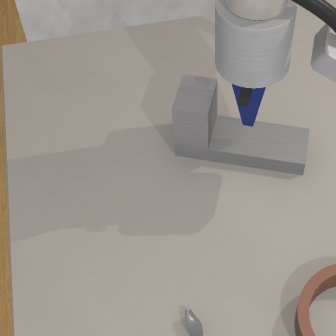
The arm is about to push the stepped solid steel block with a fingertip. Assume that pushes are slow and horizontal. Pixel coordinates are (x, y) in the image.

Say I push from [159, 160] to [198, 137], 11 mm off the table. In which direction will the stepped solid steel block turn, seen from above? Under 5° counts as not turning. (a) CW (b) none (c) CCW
a
